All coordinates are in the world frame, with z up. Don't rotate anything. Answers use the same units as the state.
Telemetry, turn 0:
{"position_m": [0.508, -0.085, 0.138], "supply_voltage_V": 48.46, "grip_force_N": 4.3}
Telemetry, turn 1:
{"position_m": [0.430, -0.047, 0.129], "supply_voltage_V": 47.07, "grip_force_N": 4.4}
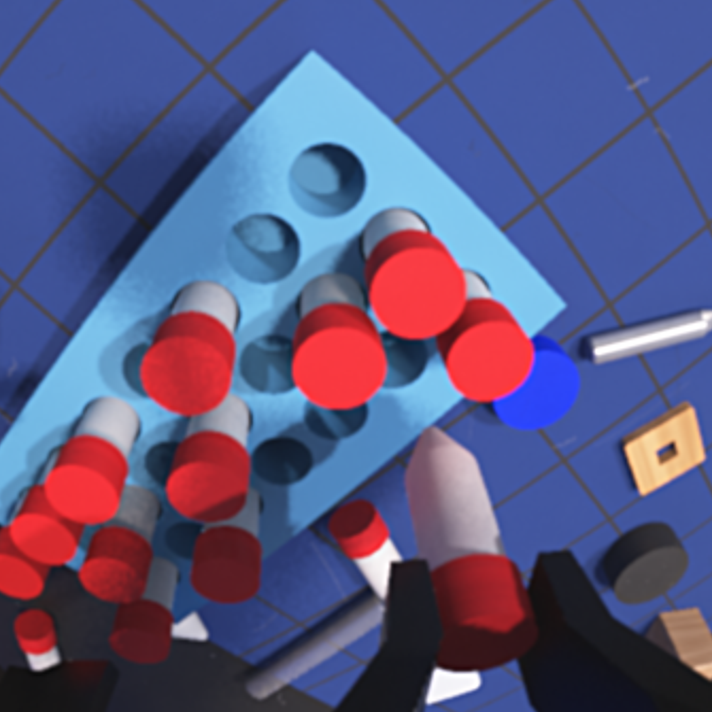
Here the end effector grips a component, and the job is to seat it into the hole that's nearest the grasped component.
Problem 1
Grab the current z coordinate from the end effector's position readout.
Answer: 0.129 m
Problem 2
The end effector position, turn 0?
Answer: [0.508, -0.085, 0.138]
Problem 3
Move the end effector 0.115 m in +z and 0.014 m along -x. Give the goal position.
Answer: [0.416, -0.047, 0.244]
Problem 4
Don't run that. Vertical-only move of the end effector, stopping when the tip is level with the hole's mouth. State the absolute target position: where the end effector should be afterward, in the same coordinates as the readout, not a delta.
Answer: [0.430, -0.047, 0.102]
